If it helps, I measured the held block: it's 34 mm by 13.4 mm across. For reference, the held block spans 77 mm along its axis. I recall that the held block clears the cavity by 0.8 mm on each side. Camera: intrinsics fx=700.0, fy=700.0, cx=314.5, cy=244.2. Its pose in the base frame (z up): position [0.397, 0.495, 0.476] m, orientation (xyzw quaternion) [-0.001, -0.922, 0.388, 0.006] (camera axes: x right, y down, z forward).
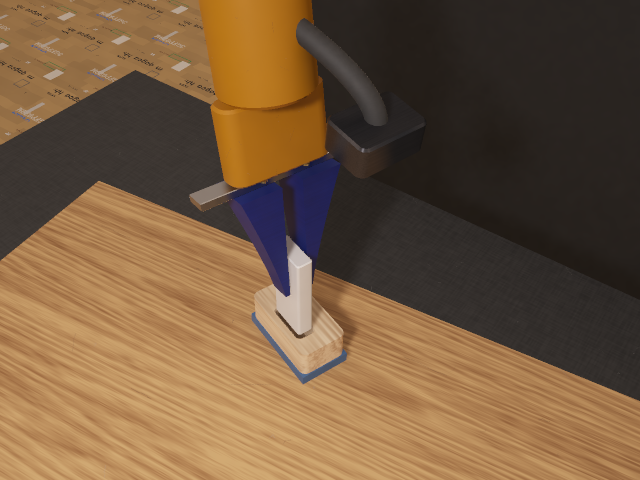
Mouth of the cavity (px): x=294, y=320
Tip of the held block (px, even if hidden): x=294, y=318
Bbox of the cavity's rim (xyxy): [274, 302, 314, 338]
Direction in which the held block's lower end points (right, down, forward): [-0.01, 0.71, 0.70]
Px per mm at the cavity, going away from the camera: 1.0
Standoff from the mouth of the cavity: 1.4 mm
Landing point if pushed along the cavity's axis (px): x=294, y=319
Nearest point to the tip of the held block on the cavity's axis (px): x=294, y=319
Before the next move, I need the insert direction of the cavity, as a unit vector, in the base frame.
[0.00, 0.00, -1.00]
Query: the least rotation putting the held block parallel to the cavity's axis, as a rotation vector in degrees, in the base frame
[0, 0, 0]
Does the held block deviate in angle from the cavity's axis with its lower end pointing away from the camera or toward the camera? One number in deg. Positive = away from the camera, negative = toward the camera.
0
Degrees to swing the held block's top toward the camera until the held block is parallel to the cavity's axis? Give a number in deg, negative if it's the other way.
0
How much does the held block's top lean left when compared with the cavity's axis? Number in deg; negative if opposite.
0
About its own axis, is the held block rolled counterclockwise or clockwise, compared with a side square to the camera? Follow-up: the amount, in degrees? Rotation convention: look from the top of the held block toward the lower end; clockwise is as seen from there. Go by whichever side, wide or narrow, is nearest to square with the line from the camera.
Counterclockwise, 32 deg
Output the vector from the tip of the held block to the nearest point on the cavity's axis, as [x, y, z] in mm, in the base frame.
[-0.3, 0.5, 0.0]
